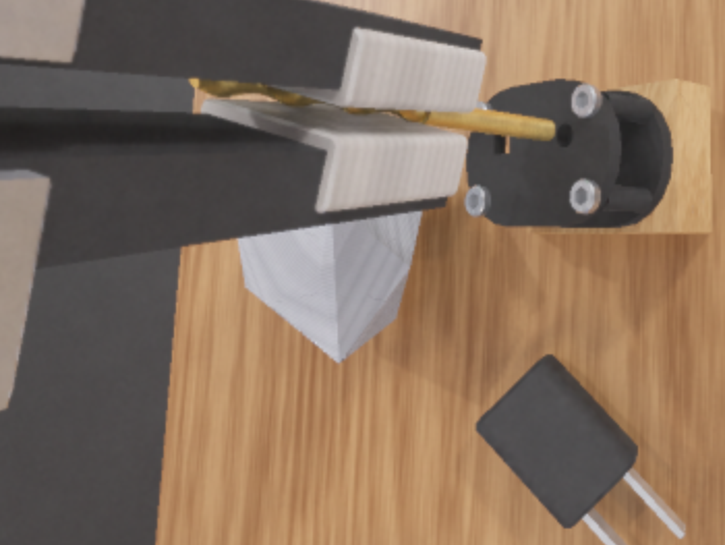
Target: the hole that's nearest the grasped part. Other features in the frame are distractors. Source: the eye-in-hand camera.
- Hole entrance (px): (564, 135)
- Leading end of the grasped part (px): (549, 130)
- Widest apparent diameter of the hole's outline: 24 px
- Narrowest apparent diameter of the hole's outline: 17 px
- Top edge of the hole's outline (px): (566, 123)
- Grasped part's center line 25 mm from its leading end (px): (440, 114)
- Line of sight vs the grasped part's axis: 47°
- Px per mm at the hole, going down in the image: 5.1
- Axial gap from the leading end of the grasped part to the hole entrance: 5.5 mm
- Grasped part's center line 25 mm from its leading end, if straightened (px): (440, 115)
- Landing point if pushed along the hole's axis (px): (570, 133)
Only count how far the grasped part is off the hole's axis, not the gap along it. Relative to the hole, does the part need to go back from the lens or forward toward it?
Back from the lens, 1.5 mm.
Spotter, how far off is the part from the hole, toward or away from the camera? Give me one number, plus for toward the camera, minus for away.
+1.5 mm
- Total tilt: 0°
